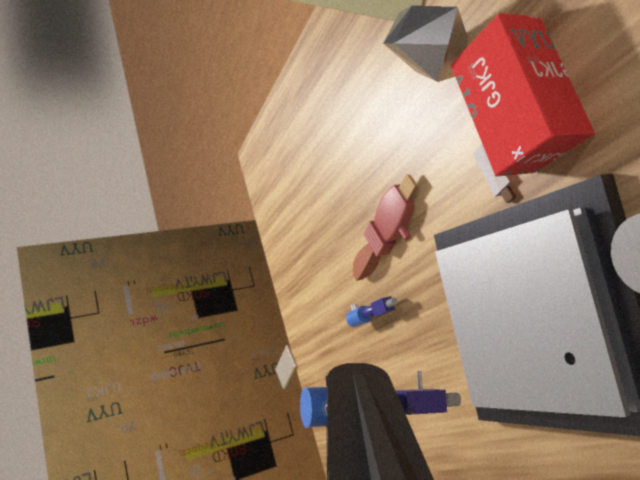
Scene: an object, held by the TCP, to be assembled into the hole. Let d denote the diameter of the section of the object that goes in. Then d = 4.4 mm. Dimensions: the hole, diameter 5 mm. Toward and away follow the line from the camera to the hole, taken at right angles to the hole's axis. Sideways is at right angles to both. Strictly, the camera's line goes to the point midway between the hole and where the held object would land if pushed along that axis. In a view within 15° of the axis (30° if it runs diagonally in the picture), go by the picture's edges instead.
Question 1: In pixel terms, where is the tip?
[457, 399]
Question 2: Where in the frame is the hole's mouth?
[569, 358]
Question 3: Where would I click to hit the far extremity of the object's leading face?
[454, 400]
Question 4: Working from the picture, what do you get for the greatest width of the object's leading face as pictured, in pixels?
14 px
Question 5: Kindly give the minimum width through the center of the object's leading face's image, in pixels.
7 px
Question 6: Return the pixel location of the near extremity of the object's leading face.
[461, 398]
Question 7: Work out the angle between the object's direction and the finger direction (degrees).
75°
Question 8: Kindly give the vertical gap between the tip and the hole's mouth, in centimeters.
6.10 cm
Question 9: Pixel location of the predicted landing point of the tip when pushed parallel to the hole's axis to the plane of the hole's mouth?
[579, 357]
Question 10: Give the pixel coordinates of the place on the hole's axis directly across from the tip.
[448, 399]
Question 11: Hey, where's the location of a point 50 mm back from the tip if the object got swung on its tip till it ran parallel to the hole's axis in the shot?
[324, 444]
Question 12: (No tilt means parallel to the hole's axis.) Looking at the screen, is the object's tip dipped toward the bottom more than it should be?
Yes
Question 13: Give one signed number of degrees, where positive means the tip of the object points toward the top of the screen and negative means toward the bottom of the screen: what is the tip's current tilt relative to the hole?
-13
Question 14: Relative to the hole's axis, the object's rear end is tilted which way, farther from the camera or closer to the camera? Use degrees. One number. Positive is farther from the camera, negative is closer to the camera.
+5
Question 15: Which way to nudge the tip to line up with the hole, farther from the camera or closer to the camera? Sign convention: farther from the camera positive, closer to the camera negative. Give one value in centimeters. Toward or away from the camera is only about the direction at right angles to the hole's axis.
+0.45
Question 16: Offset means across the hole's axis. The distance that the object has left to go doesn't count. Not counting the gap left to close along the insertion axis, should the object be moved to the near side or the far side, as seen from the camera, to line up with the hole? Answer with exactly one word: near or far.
far
